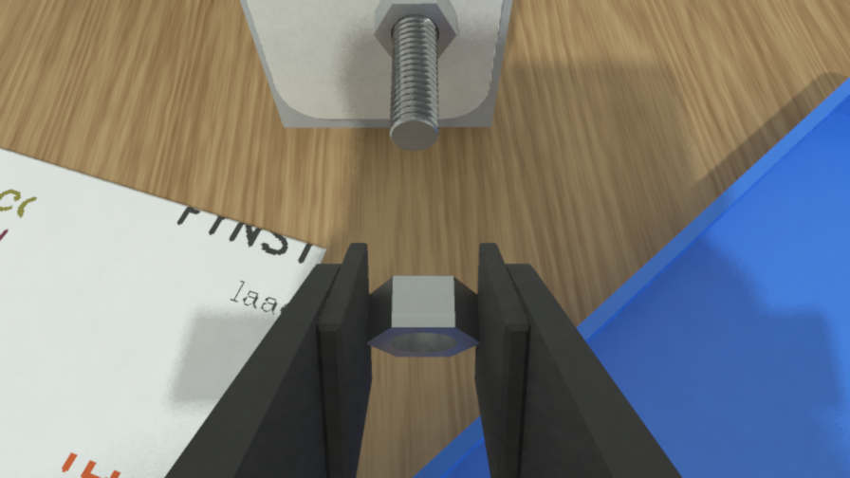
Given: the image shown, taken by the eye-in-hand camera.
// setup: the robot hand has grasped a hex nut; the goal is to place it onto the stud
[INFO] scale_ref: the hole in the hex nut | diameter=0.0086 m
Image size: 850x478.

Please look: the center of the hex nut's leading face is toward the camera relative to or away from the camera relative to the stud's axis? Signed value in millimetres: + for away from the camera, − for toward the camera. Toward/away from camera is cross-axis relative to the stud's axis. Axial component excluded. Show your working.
Leading end at [423, 293], stud at [414, 136]
Gap along the axis ≈ 26.6 mm
Pushed straight on, it lands at [422, 137]
Its miss has a component of 0.6 px away from the camera
Scale that way ≈ 4.16 px/mm
Offset = 0.6 / 4.16 = 0.1 mm
Final answer: 0.1
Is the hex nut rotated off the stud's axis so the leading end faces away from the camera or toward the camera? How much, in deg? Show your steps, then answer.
If it were straight, the hex nut would be seen about 67° from end-on
It's seen about 68° from end-on
Its tail end leans 68 - 67 = 1° away from the camera, so its leading end points toward the camera
Final answer: Toward, 1°
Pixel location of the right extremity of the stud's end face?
[438, 136]
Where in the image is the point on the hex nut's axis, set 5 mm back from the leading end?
[423, 329]
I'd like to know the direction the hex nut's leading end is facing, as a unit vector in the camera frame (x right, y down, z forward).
[0.00, -0.89, 0.46]
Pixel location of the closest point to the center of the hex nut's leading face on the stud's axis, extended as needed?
[413, 293]
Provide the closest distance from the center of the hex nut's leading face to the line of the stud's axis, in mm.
1.4 mm
